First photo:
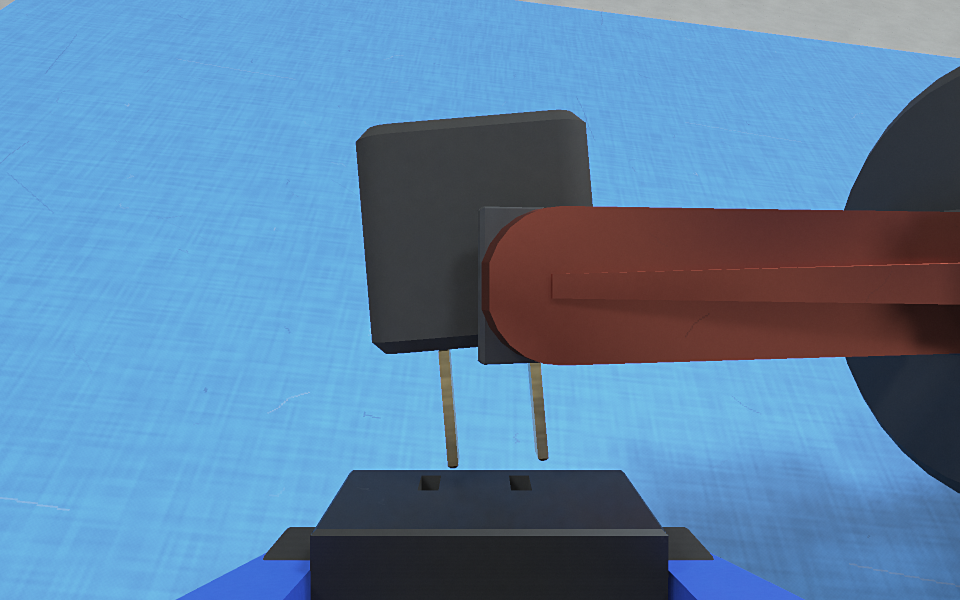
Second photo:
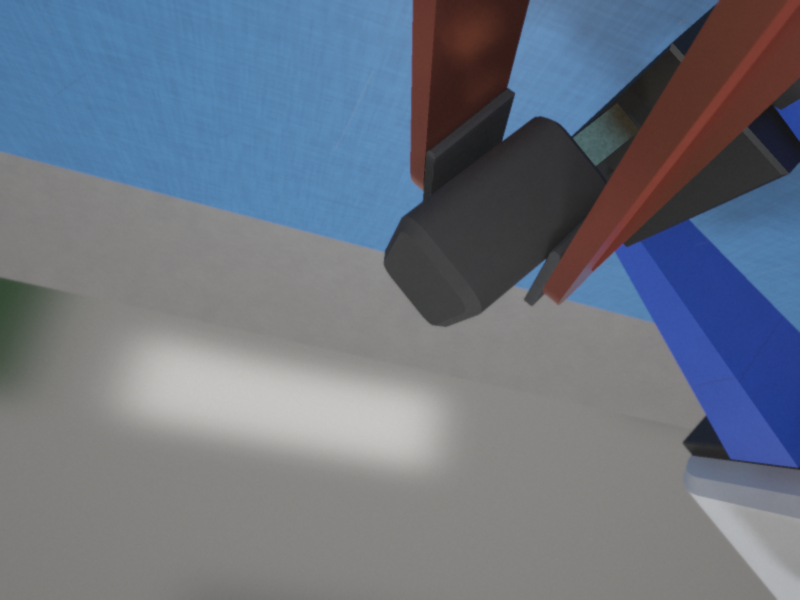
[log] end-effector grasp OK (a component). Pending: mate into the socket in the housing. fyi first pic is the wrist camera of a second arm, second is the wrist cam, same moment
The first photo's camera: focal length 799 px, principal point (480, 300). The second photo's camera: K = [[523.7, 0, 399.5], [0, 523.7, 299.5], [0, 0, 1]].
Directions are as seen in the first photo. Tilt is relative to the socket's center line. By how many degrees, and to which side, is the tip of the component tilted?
5° to the right
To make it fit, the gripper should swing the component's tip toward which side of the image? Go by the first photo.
Left
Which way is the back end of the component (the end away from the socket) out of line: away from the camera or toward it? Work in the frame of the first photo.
Away from the camera
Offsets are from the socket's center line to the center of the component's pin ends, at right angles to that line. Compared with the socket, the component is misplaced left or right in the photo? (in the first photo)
Right
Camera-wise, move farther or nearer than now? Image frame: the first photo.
Nearer
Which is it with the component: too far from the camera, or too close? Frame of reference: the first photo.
Too far from the camera, 2.9 mm.
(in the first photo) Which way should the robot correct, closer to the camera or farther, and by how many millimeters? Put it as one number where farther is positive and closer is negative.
-2.9 mm
